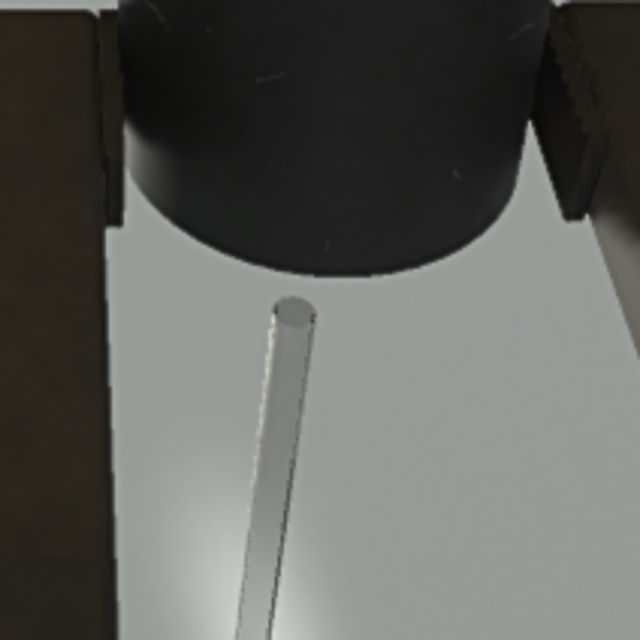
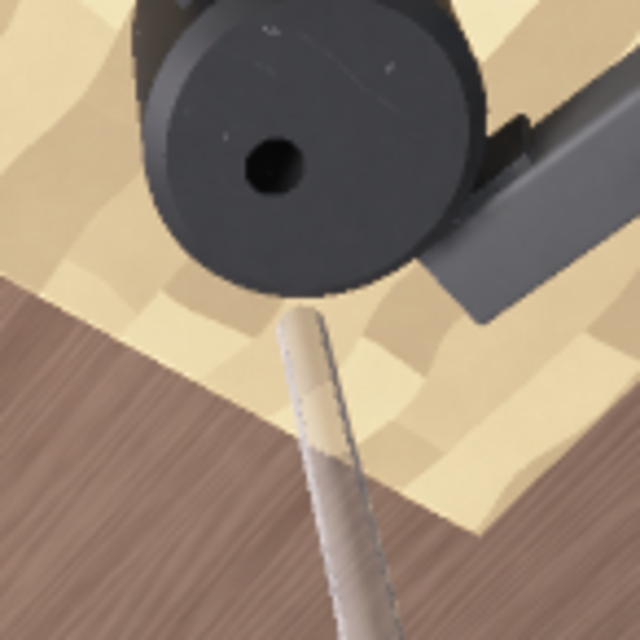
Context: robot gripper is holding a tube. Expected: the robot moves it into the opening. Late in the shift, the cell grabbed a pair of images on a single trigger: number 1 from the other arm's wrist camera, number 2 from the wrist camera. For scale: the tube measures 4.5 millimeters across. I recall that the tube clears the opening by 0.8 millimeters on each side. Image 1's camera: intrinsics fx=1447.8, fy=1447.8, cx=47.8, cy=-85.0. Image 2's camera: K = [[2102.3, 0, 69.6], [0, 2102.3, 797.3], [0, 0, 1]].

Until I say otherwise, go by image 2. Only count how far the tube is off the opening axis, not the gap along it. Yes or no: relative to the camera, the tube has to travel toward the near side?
Yes

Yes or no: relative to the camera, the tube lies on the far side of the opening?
Yes

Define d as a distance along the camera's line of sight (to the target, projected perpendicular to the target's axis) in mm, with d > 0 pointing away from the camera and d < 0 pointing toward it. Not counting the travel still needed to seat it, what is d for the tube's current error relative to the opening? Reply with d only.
3.2

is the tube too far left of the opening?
yes

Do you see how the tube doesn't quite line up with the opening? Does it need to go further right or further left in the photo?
It needs to go further right.

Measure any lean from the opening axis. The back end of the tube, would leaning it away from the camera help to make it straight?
Yes

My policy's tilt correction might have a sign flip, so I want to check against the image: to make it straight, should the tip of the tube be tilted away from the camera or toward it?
The tip should be tilted toward the camera.

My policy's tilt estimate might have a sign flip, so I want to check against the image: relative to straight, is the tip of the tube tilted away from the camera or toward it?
The tip is tilted away from the camera.
